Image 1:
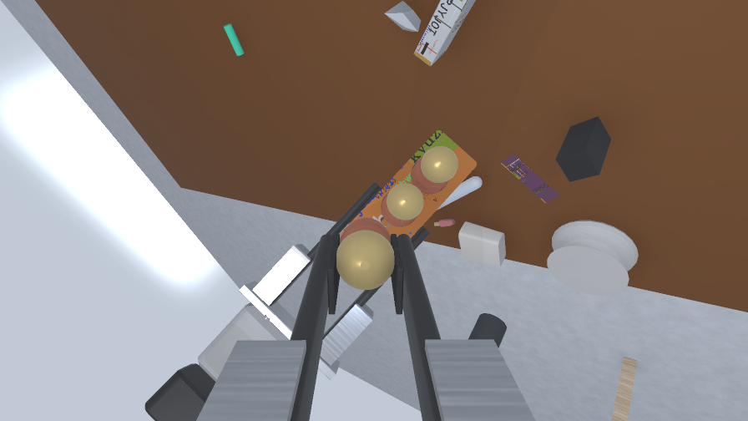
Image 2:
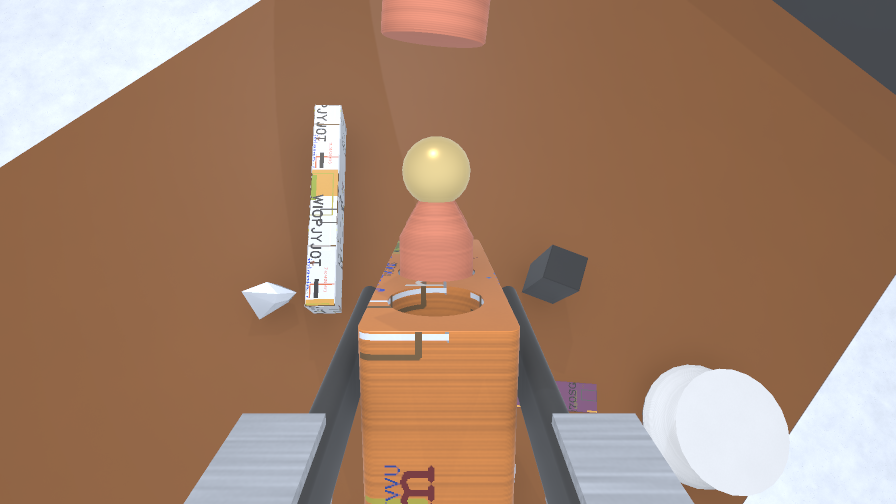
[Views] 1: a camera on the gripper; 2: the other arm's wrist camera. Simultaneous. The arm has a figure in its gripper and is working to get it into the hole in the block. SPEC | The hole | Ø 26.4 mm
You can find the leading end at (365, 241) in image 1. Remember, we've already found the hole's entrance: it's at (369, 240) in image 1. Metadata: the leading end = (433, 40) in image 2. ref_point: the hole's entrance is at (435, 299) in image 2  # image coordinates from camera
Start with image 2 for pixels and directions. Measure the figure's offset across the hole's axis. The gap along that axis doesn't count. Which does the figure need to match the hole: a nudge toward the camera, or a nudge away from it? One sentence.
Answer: It needs a nudge away from the camera.
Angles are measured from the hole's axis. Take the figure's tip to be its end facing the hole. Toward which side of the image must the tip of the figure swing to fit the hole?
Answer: Right
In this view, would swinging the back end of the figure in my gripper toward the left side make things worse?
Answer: No
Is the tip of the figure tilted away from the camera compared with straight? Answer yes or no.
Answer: yes
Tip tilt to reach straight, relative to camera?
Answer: 7° toward the camera.
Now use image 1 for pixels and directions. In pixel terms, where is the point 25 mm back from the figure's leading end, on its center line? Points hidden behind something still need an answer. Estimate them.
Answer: (365, 249)
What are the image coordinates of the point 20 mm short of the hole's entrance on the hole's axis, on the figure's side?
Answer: (369, 239)
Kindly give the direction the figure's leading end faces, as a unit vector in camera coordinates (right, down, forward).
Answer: [0.00, -0.04, 1.00]
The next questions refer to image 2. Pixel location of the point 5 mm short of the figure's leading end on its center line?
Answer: (435, 17)
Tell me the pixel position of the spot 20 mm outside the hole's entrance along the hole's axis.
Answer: (435, 227)
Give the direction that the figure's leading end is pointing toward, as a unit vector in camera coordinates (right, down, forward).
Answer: [-0.10, 0.95, 0.31]
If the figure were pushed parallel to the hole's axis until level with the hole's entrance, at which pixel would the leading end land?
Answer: (433, 303)
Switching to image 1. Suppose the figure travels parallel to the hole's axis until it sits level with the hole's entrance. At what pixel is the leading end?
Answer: (365, 243)
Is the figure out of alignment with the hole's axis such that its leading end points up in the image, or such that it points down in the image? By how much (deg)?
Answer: 9° up
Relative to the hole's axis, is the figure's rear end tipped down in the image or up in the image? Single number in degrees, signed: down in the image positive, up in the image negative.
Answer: +9
